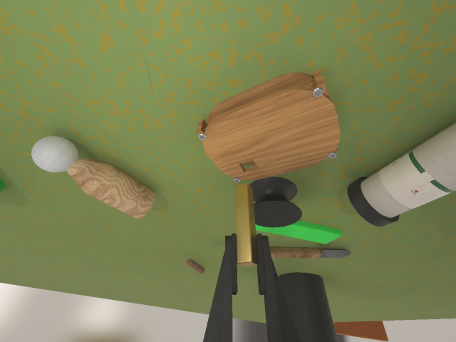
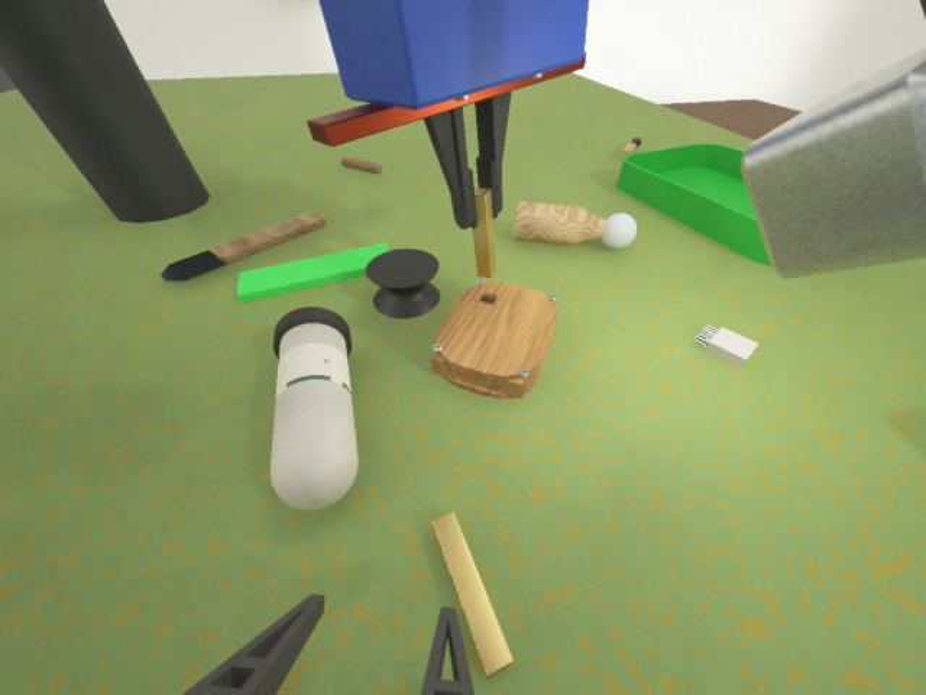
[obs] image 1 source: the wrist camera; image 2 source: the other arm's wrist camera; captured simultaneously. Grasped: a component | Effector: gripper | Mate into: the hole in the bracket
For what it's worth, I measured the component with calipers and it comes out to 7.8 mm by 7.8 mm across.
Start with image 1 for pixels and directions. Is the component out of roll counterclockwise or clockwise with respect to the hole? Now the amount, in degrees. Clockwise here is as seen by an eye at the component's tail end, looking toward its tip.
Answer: Can't tell exactly from this view: probably between 20° clockwise and 8° counterclockwise. A closer look or another angle would help.
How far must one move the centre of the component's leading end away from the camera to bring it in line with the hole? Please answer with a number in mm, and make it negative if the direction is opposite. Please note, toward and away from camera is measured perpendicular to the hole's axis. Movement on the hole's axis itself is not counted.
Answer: -3.7
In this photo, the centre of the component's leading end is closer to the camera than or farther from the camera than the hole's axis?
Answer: Farther
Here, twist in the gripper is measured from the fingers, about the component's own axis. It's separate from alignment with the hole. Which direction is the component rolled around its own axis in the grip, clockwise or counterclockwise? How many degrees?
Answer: Hard to tell from this view: somewhere between 21° counterclockwise and 49° counterclockwise. I'd look again from closer, or from another side.
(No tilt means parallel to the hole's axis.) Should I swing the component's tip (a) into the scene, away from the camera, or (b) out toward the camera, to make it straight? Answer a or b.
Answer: a
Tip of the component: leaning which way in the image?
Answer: Left
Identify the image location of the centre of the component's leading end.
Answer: [243, 187]
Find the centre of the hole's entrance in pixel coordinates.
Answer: [248, 166]
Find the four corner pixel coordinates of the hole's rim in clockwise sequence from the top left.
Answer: [238, 164], [252, 160], [258, 169], [245, 173]
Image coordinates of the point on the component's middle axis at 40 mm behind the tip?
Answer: [247, 260]
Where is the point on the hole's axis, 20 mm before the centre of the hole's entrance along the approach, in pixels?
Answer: [248, 195]
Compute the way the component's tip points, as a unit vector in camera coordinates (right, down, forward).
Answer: [0.00, -0.81, 0.58]
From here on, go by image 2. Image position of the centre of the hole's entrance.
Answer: [487, 298]
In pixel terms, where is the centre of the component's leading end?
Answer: [486, 273]
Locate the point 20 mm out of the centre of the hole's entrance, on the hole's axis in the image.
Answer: [489, 264]
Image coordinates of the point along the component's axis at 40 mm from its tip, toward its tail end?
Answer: [480, 195]
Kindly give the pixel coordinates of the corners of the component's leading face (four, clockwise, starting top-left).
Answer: [482, 268], [496, 270], [491, 278], [477, 276]
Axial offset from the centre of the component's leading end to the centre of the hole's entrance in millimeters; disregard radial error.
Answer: 12.3 mm
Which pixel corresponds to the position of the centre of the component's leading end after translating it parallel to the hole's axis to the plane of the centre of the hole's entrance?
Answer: [486, 293]
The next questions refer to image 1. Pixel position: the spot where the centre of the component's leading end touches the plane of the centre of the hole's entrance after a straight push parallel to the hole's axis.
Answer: [244, 170]
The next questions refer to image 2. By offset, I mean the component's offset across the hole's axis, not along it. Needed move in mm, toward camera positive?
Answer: 4.4 mm
